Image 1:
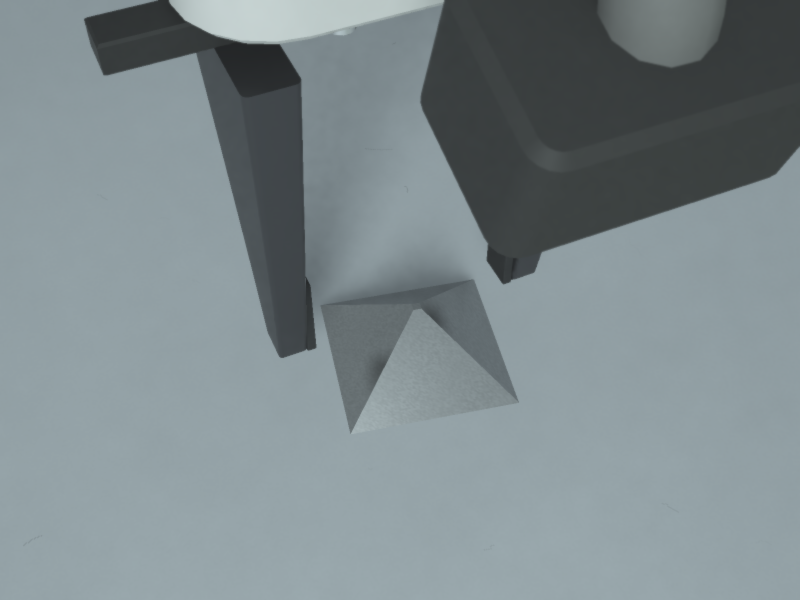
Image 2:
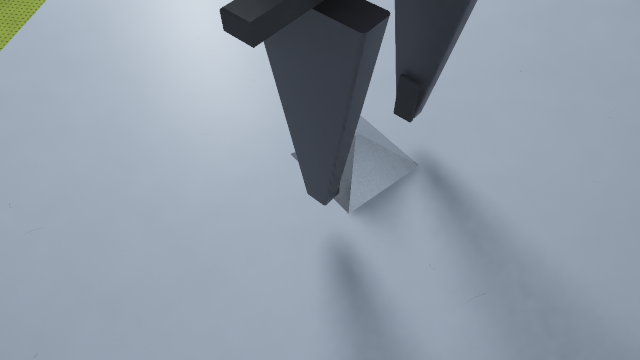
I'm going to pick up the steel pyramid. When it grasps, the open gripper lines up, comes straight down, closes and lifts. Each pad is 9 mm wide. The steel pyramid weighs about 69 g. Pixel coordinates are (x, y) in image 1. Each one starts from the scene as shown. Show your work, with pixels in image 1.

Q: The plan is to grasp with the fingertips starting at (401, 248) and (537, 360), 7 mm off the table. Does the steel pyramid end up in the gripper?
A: Way in: clear.
The fingers overlap it by 3 mm from their tips.
They meet a corner or a slope.
That's too steep for friction to hold.
Answer: No

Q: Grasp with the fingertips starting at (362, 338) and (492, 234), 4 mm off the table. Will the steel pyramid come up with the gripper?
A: Way in: a finger hits the steel pyramid at (371, 339).
Answer: No.
